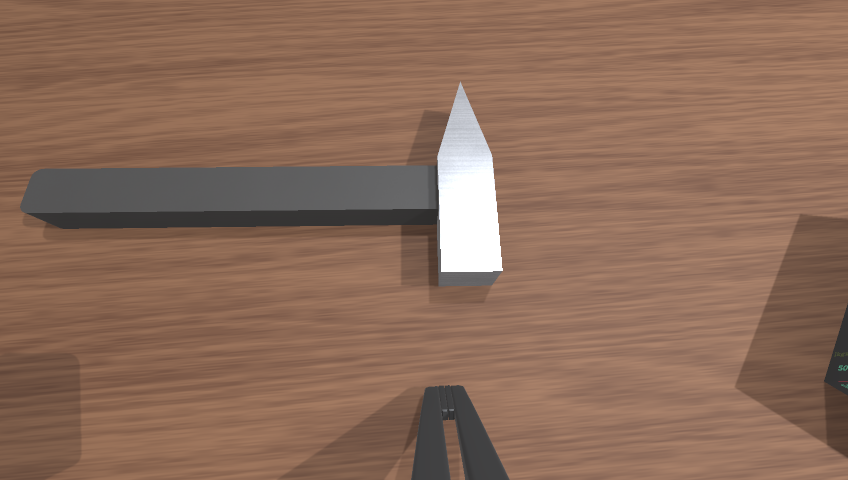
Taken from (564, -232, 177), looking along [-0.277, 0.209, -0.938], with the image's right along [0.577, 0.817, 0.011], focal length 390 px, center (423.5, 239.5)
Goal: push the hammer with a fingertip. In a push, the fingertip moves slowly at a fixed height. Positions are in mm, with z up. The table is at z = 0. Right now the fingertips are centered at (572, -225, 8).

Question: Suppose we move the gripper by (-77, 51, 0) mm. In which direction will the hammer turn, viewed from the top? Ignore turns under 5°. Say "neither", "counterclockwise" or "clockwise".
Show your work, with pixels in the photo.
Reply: The push goes from (444, 389) to (435, 186).
In the photo, it goes mostly up.
The center of mass is at (438, 198).
The push's line passes through the center of mass.
Pushing up, through the center of mass, slides it with almost no turn.
Answer: neither

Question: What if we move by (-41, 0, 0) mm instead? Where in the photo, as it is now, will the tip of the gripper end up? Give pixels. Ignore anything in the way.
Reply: (388, 307)

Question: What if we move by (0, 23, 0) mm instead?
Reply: (488, 354)
